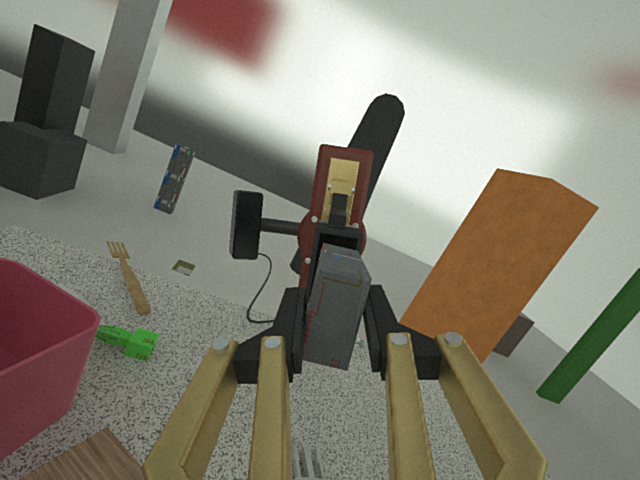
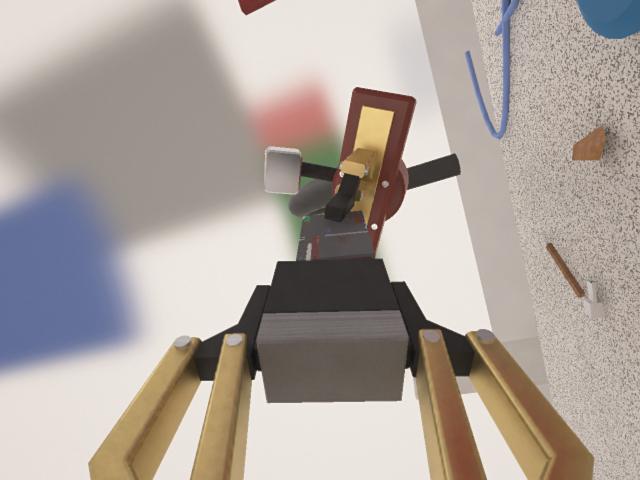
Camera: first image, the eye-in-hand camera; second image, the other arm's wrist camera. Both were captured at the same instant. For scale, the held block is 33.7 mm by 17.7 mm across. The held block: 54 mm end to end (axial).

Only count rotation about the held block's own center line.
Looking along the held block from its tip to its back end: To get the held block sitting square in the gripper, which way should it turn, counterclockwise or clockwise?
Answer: clockwise
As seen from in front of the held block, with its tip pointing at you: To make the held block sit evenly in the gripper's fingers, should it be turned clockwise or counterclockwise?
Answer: clockwise
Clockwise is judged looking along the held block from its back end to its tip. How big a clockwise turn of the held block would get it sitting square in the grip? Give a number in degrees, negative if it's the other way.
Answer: -16
